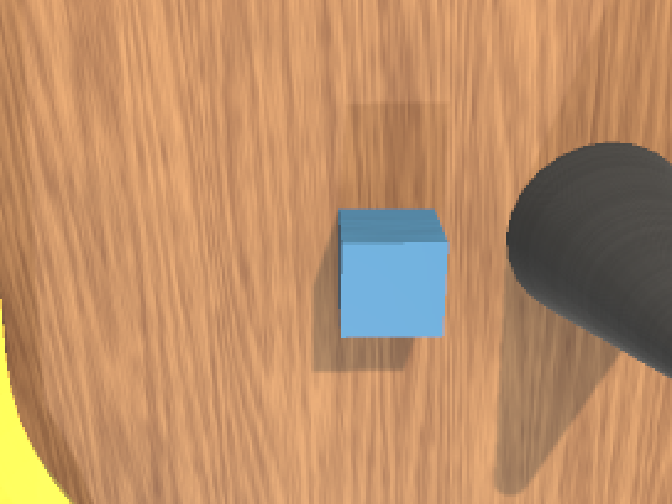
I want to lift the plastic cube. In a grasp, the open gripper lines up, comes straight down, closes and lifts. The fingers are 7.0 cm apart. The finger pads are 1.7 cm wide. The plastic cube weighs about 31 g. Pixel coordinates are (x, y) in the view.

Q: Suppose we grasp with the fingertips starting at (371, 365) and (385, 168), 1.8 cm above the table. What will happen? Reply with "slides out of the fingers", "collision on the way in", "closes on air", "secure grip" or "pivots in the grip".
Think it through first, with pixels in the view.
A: Way in: clear.
The fingers overlap it by 1.4 cm from their tips.
Width at the pads: 3.2 cm
Once gripped, the pads press on it head-on.
Weight: about 31 g
Center of mass: (389, 271), 0.4 cm horizontally from the middle of where it's gripped
The pads can hold that.
Answer: secure grip
